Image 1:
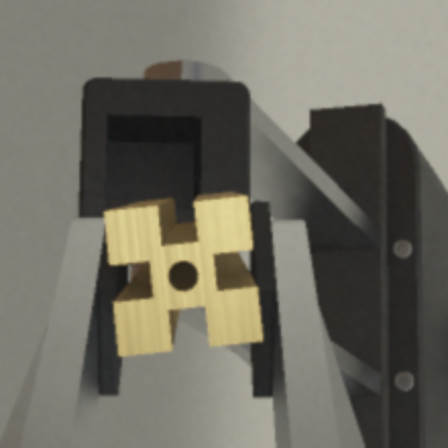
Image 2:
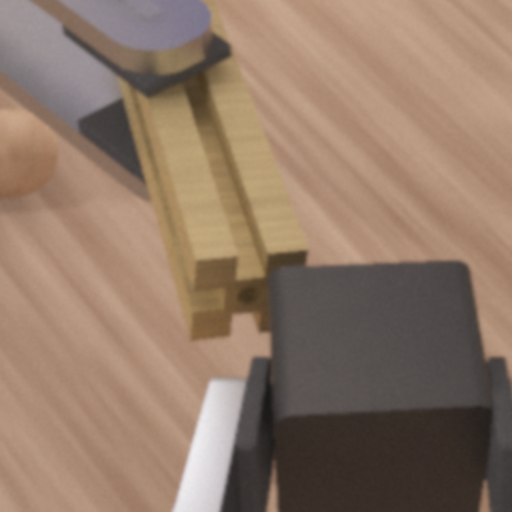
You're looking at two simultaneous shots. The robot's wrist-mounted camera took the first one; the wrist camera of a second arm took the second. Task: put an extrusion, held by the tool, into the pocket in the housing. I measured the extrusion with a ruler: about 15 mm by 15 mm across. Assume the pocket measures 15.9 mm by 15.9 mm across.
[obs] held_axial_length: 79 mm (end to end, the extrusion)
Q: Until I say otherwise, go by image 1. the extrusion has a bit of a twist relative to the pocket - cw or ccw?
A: ccw
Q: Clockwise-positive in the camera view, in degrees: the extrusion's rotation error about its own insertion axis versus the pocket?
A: -7°
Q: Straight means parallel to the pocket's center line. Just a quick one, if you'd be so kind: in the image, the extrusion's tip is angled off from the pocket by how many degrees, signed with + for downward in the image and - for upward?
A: -12°
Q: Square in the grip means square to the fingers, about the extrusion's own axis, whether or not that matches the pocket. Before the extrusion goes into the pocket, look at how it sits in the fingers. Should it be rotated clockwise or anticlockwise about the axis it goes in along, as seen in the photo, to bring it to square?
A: It should be rotated clockwise.
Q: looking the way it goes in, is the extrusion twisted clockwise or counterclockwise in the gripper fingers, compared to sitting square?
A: counterclockwise
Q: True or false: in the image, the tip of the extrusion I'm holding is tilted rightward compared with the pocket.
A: True
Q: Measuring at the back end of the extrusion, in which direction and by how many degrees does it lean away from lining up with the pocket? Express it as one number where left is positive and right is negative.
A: +4°
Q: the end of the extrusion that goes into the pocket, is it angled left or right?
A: right
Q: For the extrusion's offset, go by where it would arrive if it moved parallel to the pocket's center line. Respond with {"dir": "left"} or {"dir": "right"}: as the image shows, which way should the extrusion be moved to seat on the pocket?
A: {"dir": "left"}
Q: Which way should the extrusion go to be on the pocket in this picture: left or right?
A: left
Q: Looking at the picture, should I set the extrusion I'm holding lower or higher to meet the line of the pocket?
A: higher
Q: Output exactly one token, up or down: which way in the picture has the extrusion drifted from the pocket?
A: down
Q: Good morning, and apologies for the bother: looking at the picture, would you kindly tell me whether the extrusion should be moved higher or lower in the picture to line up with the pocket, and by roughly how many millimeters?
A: Higher, by 14.1 mm
